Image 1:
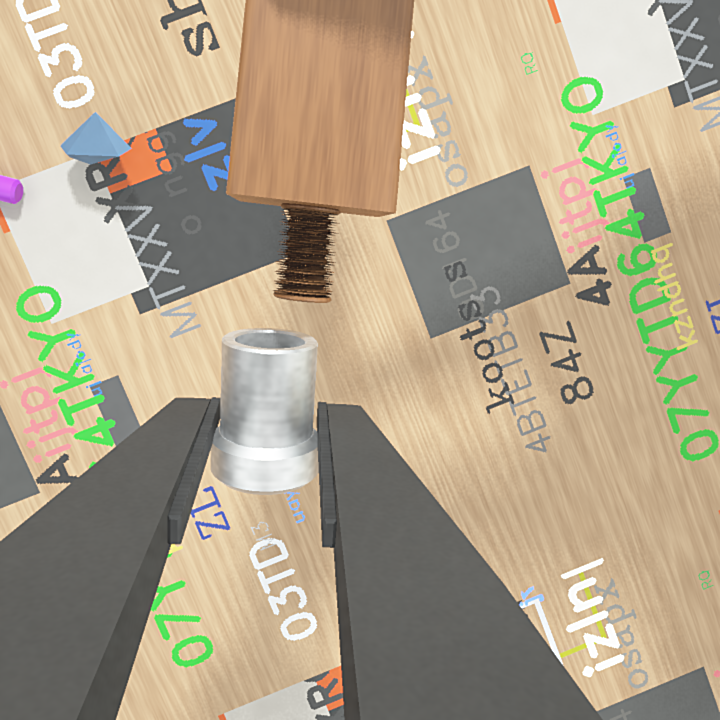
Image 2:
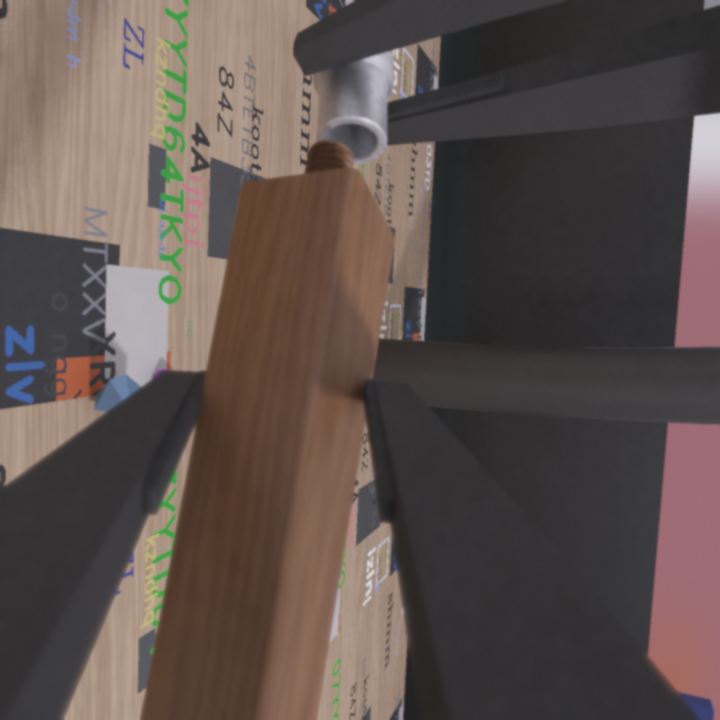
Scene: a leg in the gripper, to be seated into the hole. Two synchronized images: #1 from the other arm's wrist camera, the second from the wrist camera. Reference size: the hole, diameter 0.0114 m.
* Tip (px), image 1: (302, 299)
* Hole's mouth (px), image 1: (270, 338)
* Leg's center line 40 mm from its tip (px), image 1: (326, 40)
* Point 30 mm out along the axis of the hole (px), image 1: (277, 145)
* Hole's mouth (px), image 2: (351, 142)
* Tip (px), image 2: (331, 154)
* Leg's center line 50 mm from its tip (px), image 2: (292, 374)
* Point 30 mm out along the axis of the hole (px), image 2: (347, 262)
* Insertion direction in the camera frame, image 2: [0.02, -0.93, 0.38]
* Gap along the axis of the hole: 6.4 mm
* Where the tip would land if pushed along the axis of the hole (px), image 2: (332, 130)
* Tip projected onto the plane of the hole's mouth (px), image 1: (300, 336)
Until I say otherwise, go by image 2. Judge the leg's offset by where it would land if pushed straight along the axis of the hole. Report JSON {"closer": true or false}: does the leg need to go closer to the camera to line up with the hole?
{"closer": false}
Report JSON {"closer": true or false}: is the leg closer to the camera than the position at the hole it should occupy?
{"closer": true}
